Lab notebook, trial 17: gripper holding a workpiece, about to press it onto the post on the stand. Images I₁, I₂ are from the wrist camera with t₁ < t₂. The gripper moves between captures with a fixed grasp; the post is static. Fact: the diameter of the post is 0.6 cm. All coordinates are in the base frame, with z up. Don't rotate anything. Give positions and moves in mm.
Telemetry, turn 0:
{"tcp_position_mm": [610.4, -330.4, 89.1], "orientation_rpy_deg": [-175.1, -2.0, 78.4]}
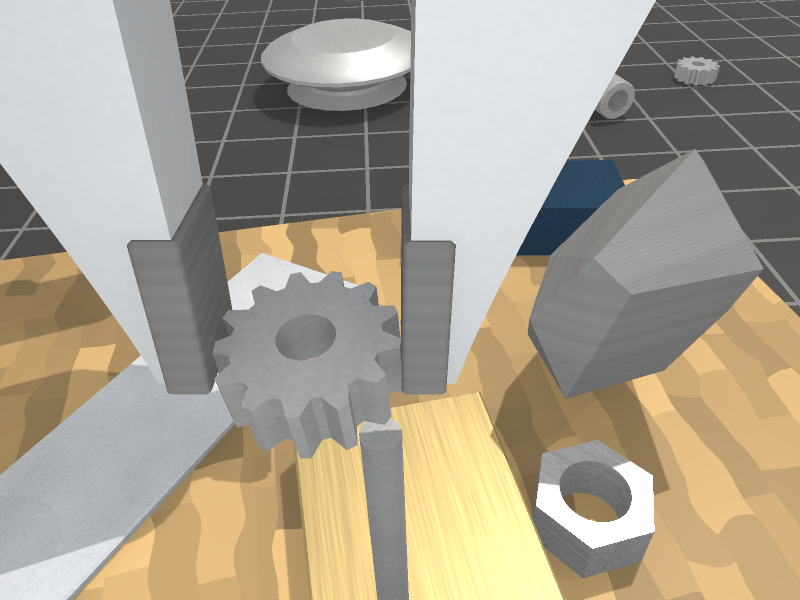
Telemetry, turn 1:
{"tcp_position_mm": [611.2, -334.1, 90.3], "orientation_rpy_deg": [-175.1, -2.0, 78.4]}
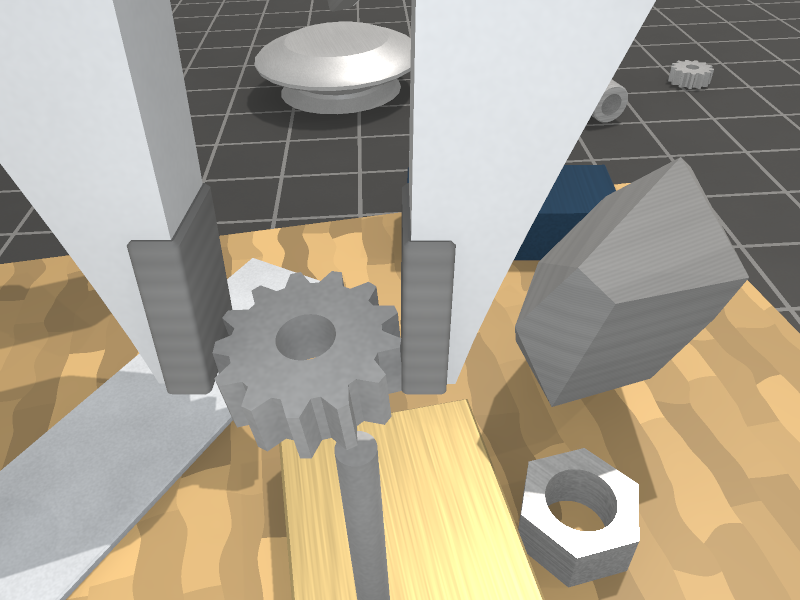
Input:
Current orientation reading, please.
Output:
[-175.1, -2.0, 78.4]
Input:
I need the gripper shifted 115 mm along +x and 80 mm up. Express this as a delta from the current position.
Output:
[115.0, 0.0, 80.0]
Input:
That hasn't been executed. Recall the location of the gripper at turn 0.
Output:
[610.4, -330.4, 89.1]
